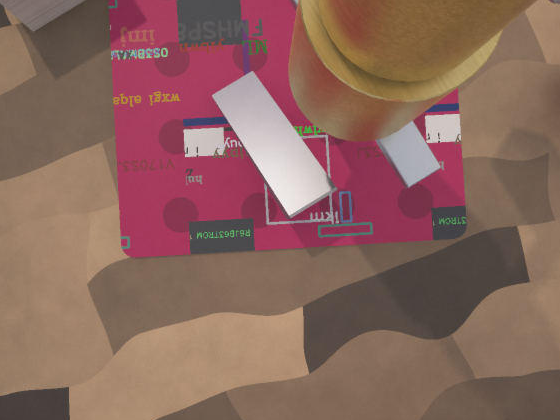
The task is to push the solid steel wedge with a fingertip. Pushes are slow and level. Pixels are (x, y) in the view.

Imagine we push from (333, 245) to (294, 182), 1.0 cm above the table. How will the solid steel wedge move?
It slides along with almost no turn.

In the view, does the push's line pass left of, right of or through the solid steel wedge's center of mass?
Through it

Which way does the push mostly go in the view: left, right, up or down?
up
